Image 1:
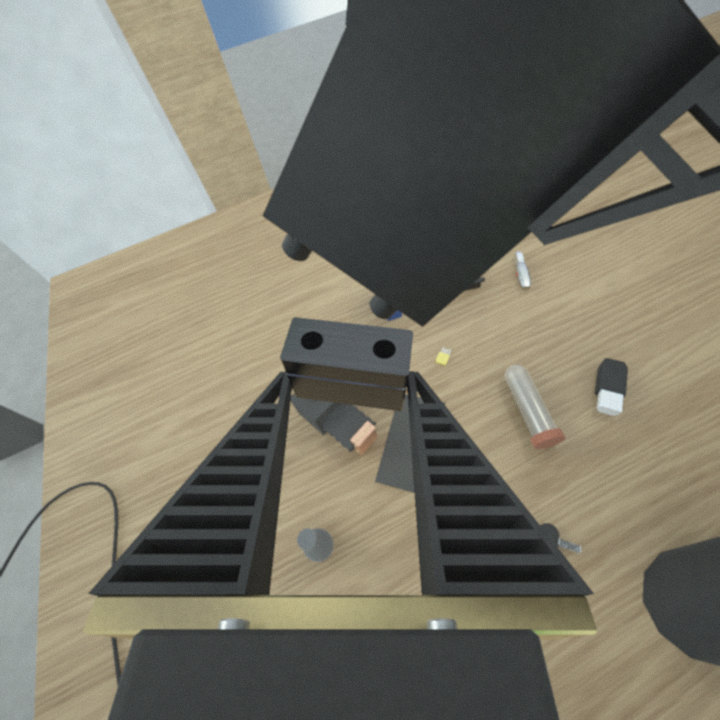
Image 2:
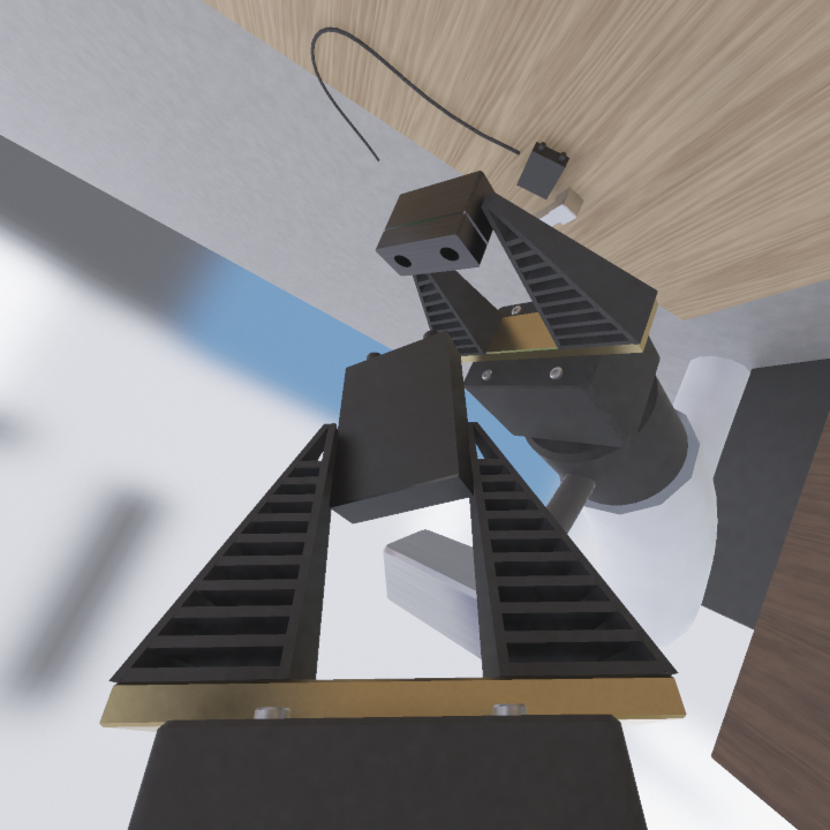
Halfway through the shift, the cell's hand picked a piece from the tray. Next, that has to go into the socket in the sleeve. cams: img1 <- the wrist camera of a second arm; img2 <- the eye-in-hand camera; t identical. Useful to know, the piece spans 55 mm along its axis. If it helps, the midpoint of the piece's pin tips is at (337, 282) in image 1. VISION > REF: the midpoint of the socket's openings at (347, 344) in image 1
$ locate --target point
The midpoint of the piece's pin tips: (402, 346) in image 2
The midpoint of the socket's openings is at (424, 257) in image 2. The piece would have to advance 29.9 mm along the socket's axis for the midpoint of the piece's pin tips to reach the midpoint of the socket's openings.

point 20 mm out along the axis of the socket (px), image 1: (342, 296)
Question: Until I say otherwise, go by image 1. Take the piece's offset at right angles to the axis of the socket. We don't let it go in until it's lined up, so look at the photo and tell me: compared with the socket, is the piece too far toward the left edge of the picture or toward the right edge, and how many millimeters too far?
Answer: Toward the left edge, 0.8 mm
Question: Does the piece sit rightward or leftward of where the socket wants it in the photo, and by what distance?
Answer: Leftward, 0.8 mm
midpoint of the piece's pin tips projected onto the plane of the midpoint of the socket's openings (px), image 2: (434, 267)
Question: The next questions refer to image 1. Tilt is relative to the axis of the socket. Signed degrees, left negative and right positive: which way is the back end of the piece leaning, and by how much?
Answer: +33°
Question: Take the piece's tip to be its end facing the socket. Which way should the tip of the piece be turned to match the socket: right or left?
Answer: Right
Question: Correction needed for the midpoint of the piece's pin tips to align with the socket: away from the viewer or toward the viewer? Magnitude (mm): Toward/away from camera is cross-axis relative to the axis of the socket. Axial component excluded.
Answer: 5.0 mm away
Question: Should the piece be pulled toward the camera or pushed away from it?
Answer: pushed
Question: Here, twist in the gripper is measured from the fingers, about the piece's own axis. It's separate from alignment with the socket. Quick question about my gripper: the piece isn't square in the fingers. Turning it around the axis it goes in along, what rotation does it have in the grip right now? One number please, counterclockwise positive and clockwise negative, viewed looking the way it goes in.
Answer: 25°
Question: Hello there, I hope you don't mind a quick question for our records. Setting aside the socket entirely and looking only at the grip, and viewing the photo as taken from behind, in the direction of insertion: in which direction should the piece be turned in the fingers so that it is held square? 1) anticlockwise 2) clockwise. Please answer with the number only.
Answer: 2
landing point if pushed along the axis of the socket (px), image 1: (346, 360)
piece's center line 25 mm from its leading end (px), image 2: (401, 406)
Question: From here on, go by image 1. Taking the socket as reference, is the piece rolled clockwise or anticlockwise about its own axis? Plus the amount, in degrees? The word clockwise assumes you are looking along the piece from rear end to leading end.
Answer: 8 deg clockwise
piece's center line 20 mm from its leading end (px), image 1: (397, 203)
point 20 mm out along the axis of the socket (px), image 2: (403, 310)
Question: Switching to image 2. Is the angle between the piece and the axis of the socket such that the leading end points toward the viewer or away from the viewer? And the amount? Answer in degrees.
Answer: 31 deg away
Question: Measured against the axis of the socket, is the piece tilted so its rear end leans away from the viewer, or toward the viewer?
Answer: toward
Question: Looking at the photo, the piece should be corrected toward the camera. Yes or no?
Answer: Yes
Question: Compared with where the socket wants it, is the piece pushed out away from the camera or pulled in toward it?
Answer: Pushed out
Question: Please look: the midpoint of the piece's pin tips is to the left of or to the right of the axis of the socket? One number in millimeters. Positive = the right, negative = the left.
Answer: 4.2
